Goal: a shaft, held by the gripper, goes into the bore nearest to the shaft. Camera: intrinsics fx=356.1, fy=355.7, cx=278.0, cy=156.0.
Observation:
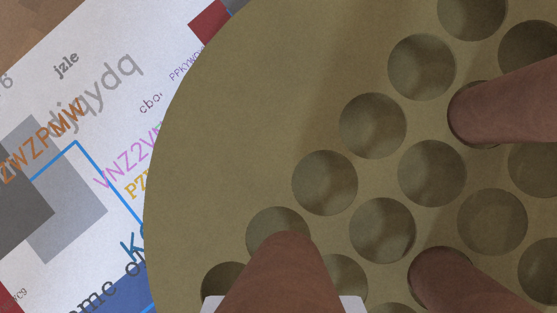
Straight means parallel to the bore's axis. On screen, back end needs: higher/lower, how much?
Lower, 7°

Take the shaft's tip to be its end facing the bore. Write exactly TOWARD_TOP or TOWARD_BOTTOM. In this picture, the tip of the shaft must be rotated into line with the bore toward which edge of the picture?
TOWARD_TOP

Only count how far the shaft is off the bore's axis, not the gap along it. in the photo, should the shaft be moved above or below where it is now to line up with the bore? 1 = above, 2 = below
1

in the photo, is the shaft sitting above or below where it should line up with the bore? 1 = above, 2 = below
2

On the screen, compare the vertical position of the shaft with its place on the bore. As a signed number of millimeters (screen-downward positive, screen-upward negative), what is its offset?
+4 mm

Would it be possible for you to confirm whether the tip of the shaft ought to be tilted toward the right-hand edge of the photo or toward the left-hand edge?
It ought to be tilted toward the right-hand edge.

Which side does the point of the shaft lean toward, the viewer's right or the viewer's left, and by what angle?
The viewer's left, 2°

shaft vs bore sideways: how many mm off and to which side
6 mm, right

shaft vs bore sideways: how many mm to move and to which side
6 mm, left

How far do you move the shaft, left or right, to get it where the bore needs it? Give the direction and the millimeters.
6 mm left
